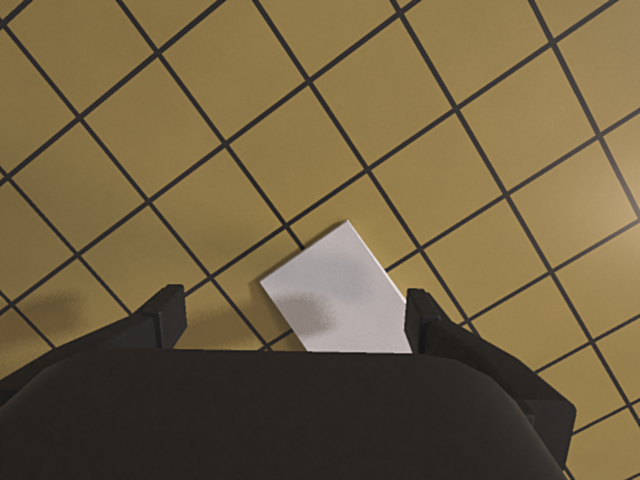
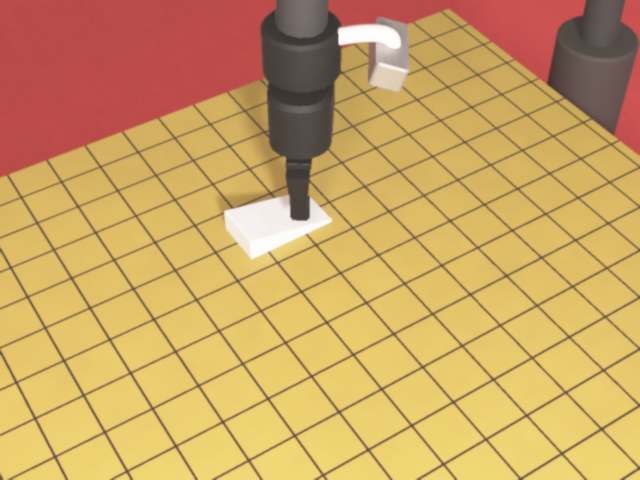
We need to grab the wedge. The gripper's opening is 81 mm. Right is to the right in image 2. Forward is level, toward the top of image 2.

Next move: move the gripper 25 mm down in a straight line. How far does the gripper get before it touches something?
About 16 mm
